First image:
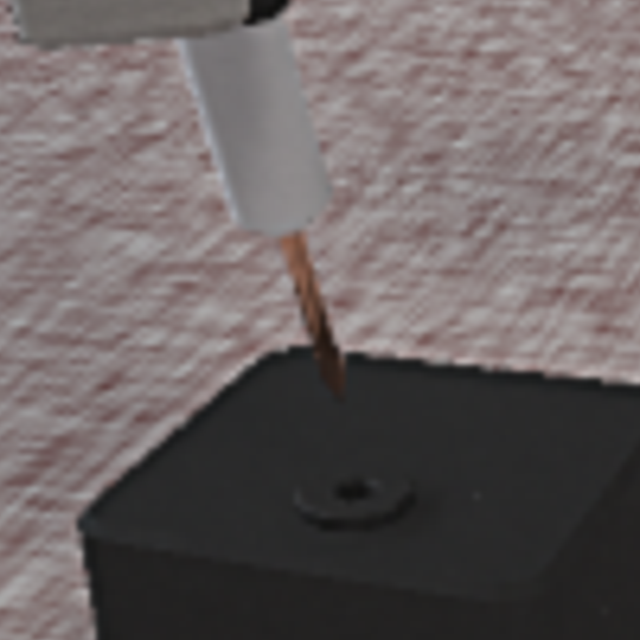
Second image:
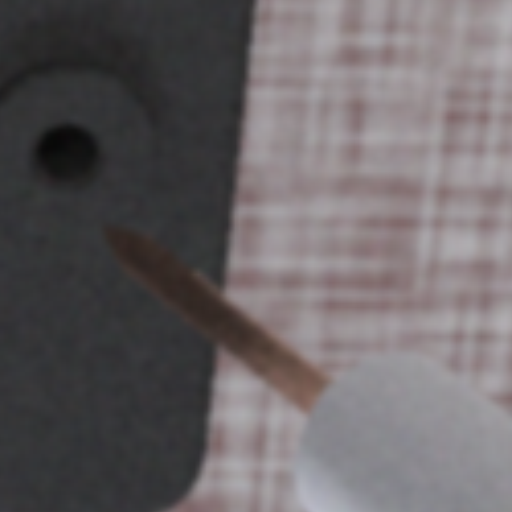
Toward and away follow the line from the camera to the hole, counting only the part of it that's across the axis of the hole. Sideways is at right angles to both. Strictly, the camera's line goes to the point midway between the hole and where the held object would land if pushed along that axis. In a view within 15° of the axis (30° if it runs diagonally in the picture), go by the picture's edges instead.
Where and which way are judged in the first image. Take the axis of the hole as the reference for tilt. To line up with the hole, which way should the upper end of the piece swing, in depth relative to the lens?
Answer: Away from the lens
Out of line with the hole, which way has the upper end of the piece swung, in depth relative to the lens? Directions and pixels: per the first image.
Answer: Toward the lens
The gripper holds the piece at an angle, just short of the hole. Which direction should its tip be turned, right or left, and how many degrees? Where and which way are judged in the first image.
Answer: Left, 8 degrees
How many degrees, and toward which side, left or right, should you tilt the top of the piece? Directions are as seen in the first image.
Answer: 8 degrees, right
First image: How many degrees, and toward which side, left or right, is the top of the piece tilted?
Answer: 8 degrees, left
